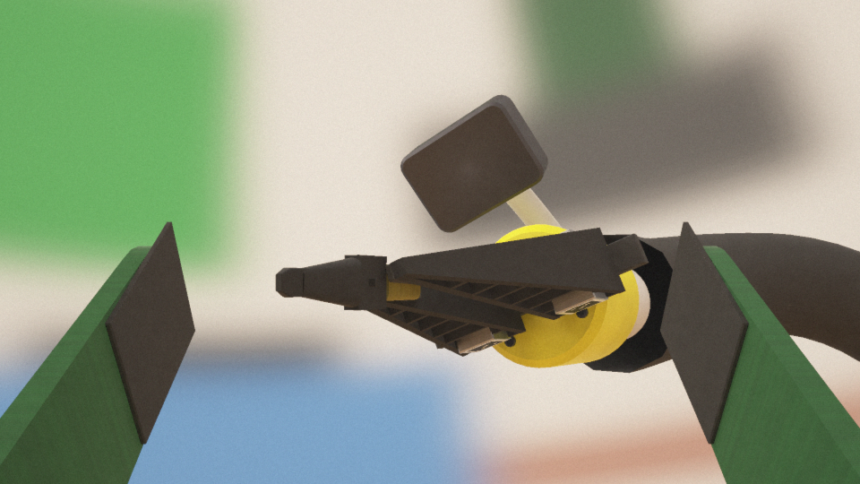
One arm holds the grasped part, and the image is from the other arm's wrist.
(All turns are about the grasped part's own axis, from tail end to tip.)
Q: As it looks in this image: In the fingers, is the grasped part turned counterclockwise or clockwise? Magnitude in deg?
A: Clockwise, 22°

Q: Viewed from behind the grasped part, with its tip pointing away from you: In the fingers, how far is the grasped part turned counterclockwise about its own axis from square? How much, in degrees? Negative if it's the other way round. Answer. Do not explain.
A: +22

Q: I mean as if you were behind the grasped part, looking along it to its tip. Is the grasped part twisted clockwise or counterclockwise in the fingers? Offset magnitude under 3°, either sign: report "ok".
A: Counterclockwise
